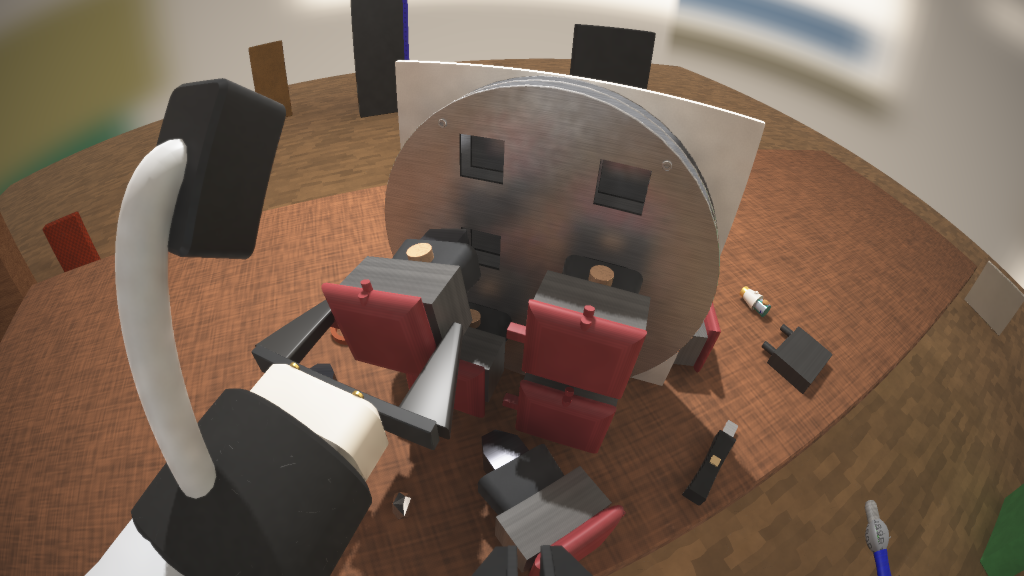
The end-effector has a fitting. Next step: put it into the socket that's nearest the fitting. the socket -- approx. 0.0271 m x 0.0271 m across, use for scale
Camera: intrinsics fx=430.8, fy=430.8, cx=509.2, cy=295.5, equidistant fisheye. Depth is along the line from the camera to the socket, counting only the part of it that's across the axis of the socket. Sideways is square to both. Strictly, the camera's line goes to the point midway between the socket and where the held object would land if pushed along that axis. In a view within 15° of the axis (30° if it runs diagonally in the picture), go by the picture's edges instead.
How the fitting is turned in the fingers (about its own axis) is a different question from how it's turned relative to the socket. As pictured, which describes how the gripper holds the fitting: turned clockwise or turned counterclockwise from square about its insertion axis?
It's held turned counterclockwise from square.

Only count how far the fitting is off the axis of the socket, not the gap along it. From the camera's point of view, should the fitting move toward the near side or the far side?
Toward the far side.

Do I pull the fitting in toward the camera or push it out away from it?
Push it out away from the camera, 4.9 mm.

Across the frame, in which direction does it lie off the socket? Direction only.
left

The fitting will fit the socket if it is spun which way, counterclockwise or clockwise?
clockwise
